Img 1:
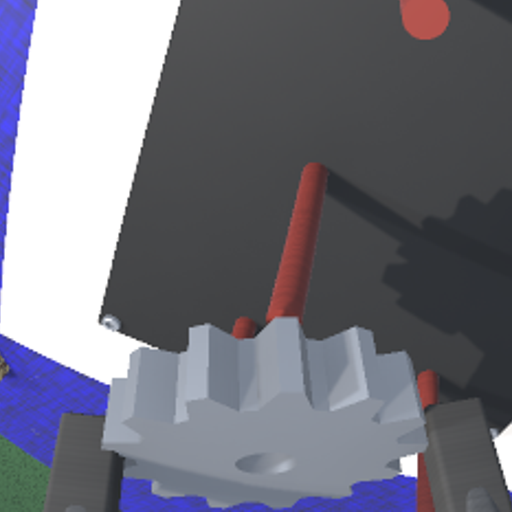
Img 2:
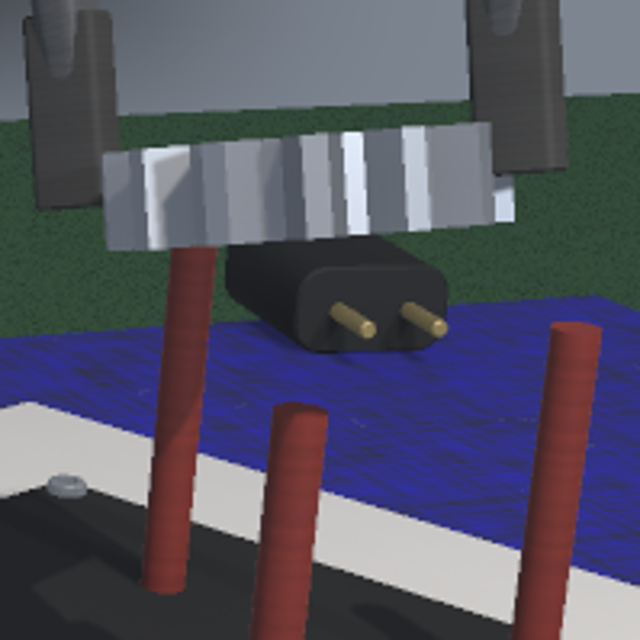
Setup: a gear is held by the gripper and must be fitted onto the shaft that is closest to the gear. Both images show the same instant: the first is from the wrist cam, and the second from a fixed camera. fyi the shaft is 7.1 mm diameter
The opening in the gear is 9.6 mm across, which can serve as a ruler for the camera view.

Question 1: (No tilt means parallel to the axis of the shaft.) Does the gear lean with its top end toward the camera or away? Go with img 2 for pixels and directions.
away
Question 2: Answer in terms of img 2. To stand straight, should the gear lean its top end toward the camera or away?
toward
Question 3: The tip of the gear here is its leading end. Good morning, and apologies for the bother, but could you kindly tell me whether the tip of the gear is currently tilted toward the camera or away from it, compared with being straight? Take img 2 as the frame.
Toward
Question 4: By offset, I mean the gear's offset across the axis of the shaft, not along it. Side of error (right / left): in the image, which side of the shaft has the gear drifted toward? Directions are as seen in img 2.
Left
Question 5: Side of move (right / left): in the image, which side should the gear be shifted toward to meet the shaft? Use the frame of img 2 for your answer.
Right
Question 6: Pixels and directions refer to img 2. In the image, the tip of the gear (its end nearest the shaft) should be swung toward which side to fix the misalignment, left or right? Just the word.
left
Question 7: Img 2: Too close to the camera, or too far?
Too close.
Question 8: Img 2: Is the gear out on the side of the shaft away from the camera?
No
